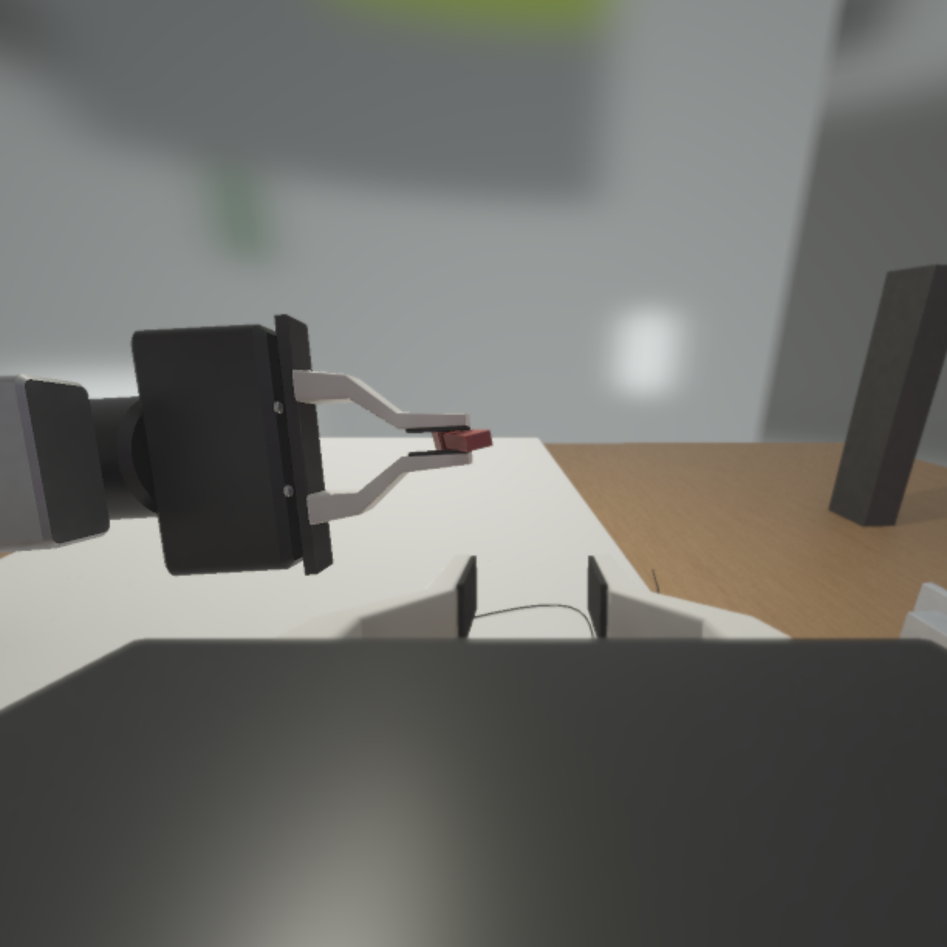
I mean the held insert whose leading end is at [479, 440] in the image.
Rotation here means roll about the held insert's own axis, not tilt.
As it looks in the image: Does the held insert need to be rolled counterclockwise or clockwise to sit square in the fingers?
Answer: clockwise
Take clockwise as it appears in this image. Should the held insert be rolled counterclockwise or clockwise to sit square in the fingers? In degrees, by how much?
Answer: clockwise, 10°
